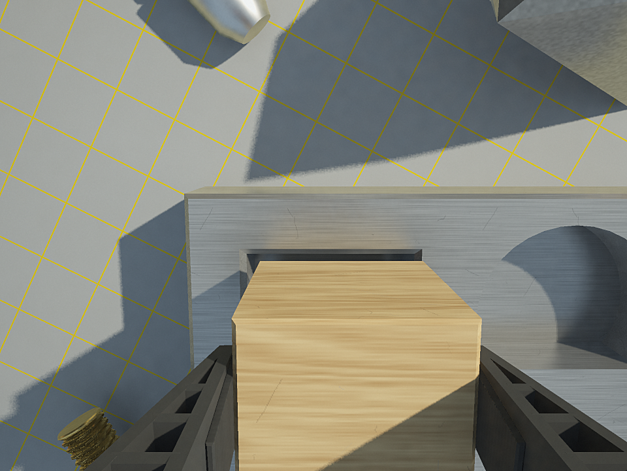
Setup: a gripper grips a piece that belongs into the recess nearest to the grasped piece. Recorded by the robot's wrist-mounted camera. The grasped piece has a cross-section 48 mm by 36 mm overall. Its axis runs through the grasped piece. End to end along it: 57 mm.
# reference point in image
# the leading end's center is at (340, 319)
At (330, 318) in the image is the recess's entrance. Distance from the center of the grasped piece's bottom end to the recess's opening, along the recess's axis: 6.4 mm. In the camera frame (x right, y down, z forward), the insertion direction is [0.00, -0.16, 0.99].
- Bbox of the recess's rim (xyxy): [245, 255, 415, 379]
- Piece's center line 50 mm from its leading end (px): (353, 392)
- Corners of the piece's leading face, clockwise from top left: (263, 263), (419, 263), (415, 373), (265, 373)
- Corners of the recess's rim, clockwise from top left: (245, 255), (415, 255), (411, 379), (248, 379)
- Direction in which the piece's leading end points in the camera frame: [0.00, -0.15, 0.99]
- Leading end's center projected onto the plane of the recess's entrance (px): (339, 312)

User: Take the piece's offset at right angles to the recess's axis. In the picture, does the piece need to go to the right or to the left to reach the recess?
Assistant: It needs to go to the left.

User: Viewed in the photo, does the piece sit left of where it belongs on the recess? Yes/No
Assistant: No

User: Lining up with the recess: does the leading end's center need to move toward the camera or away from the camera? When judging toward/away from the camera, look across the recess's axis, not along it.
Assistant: Away
